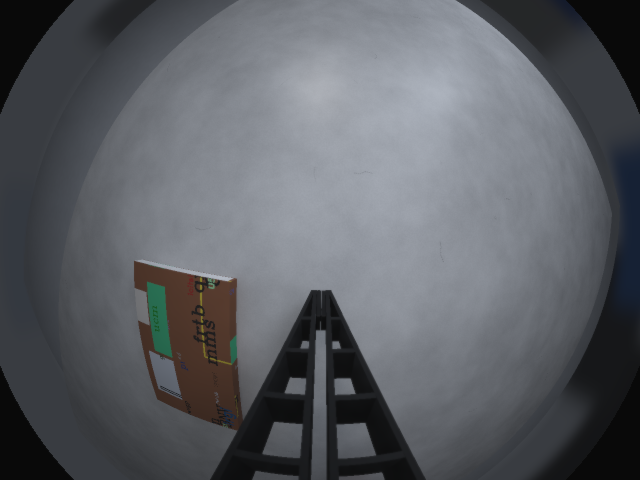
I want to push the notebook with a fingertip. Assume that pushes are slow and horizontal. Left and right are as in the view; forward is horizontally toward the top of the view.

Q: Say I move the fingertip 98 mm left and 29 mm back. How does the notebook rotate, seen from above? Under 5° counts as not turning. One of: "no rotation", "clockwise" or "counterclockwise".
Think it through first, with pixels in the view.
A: The push goes from (321, 297) to (186, 327).
In the view, it goes mostly left.
The center of mass is at (184, 354).
The push's line passes above the center of mass.
Pushing left, above the center of mass, turns it counterclockwise.
Answer: counterclockwise
